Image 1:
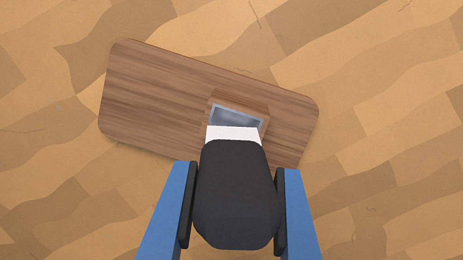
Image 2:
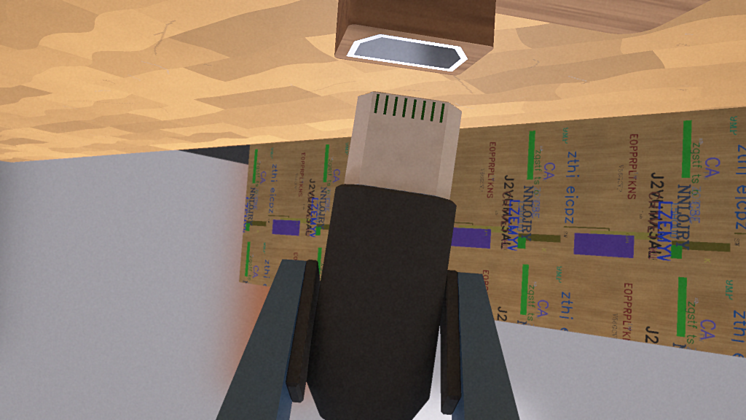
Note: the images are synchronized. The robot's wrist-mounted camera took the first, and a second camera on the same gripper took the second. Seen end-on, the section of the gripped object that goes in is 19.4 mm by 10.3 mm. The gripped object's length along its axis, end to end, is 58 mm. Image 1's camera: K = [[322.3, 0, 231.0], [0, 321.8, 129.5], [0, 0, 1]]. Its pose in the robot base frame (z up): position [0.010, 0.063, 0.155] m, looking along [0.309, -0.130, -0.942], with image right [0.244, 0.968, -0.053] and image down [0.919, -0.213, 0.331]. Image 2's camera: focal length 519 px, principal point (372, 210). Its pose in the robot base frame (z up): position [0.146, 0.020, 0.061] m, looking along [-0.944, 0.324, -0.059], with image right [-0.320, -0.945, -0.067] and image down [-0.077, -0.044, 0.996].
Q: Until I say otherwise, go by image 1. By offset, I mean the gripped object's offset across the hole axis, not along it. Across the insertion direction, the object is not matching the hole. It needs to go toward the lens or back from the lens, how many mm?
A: Toward the lens, 2.0 mm.
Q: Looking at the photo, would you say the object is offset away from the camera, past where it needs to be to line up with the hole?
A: Yes
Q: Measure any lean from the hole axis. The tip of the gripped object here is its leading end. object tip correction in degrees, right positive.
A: 5
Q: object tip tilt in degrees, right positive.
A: -5
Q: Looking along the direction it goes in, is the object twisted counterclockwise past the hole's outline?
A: Yes.
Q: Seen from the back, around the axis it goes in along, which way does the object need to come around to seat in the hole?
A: Clockwise
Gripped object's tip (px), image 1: (231, 138)
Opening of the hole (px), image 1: (234, 125)
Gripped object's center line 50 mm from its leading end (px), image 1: (237, 213)
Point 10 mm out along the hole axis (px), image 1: (232, 133)
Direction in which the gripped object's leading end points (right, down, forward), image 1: [-0.03, -0.36, 0.93]
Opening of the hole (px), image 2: (410, 52)
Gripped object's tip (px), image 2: (409, 104)
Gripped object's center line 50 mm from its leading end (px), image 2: (369, 375)
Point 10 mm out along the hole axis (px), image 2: (406, 104)
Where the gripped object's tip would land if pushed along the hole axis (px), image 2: (413, 49)
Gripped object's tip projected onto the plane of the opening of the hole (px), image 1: (232, 129)
